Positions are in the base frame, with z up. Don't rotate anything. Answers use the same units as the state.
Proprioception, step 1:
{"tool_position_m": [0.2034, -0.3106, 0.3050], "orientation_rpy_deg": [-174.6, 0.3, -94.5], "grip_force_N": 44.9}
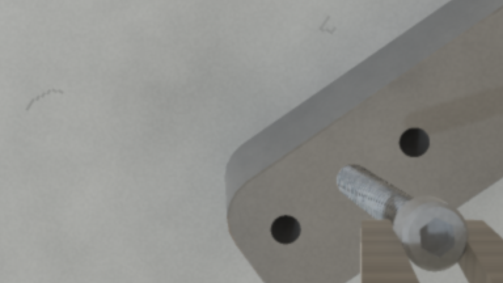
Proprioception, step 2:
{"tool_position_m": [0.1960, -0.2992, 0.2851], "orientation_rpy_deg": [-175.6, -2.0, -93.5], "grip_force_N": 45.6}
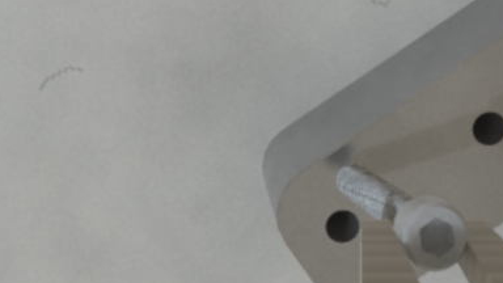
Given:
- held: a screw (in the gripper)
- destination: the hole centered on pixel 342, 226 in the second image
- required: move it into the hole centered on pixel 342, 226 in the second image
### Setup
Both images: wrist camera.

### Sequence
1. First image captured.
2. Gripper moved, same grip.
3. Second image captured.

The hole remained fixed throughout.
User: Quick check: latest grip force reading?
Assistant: 45.6 N
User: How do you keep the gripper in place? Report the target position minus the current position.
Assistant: [0.0000, 0.0000, 0.0000]
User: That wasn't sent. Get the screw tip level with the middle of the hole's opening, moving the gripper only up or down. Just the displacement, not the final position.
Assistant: [0.0000, 0.0000, -0.0067]
